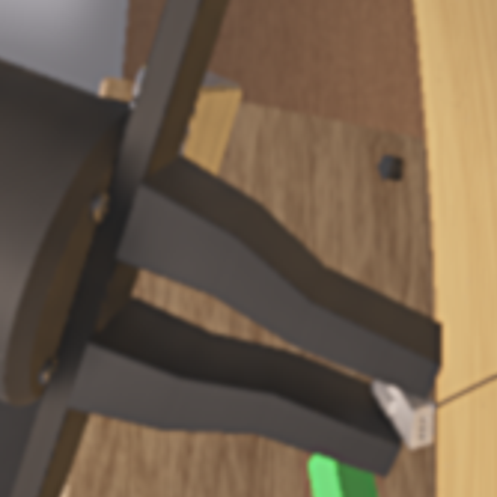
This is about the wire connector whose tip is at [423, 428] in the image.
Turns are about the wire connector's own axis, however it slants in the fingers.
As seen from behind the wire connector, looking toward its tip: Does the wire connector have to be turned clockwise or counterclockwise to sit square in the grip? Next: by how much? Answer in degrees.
counterclockwise, 26 degrees
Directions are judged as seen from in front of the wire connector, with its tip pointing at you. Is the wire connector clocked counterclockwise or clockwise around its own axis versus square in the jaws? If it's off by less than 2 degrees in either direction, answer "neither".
counterclockwise
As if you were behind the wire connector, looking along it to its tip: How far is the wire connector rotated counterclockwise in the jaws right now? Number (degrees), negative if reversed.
-26
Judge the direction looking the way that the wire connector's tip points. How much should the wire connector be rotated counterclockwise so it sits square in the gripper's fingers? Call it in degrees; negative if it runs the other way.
+26
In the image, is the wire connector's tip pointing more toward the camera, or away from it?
toward
